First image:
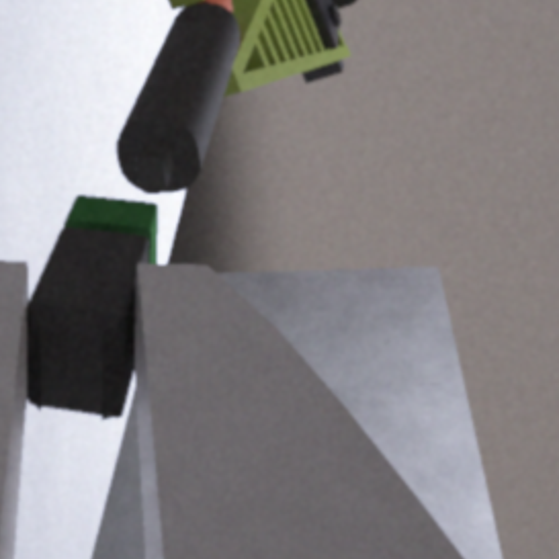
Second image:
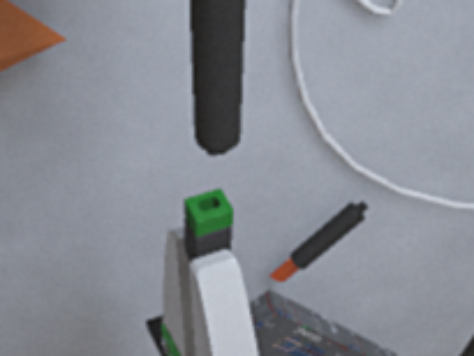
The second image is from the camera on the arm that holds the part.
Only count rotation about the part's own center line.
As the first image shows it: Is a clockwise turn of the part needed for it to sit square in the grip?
no
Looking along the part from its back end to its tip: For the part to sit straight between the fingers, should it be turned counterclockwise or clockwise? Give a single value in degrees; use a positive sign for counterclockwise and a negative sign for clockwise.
-14
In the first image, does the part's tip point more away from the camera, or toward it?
toward
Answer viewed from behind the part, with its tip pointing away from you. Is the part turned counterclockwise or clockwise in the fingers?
counterclockwise
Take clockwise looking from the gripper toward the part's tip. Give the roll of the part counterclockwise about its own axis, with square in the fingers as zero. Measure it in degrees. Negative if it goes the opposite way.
14
